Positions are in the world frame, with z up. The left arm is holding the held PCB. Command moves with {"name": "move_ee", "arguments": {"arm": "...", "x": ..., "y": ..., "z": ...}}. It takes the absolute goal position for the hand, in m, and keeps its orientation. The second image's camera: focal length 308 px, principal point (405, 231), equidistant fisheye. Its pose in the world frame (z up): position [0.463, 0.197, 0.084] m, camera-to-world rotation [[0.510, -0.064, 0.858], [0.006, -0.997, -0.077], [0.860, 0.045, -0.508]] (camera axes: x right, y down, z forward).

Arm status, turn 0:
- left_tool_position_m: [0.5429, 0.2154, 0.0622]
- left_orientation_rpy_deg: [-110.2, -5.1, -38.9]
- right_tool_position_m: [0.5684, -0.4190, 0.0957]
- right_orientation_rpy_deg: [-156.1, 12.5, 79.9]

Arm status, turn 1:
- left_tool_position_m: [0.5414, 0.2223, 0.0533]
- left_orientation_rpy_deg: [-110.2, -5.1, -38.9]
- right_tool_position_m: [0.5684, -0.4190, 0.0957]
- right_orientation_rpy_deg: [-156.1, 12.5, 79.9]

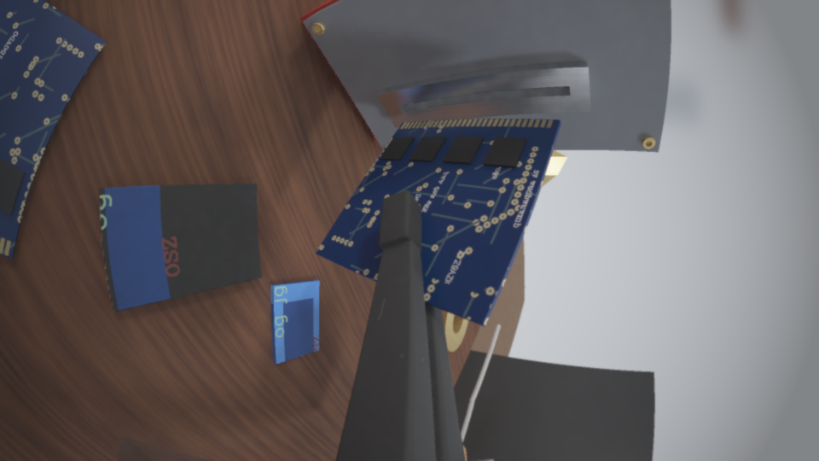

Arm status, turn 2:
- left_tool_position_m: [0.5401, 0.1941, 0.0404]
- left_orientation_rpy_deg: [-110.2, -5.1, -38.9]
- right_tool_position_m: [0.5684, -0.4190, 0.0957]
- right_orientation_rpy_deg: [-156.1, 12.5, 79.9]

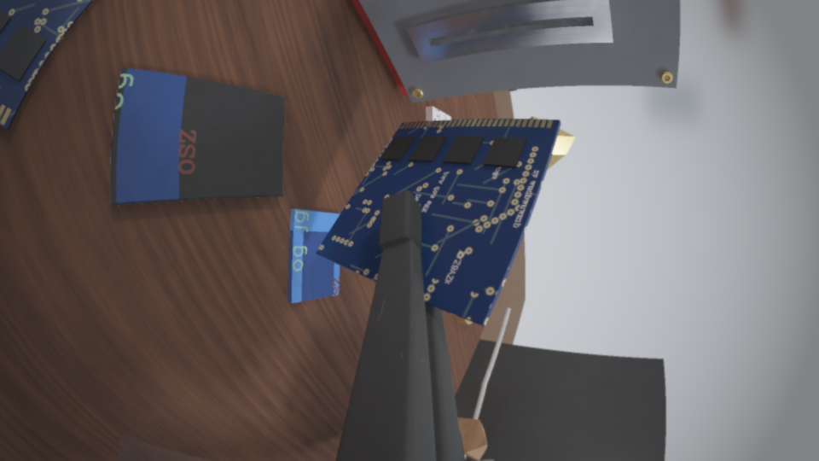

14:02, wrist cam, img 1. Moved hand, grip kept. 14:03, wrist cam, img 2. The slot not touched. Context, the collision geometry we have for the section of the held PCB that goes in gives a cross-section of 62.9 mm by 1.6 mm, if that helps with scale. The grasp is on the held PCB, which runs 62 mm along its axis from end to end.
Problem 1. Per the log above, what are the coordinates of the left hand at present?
[0.5401, 0.1941, 0.0404]
